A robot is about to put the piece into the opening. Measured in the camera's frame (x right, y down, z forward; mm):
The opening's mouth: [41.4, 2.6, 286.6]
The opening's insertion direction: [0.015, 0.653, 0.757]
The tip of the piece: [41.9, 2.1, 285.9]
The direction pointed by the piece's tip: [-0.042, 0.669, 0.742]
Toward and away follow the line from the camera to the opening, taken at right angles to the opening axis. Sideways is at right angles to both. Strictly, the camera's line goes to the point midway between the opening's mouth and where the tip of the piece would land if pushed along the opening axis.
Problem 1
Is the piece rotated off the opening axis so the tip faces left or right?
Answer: Left

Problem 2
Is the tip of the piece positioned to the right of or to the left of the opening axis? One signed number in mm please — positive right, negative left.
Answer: 1

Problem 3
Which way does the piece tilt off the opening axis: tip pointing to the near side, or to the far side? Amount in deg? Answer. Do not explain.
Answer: Near side, 2 deg
